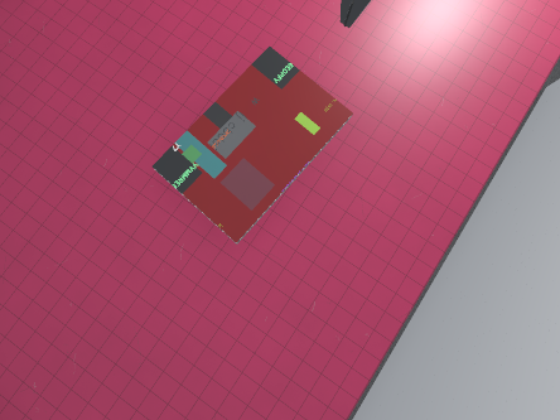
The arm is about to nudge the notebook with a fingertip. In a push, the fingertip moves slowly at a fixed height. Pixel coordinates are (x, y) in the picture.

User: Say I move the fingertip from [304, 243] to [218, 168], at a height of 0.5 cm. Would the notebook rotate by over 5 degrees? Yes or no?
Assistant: Yes
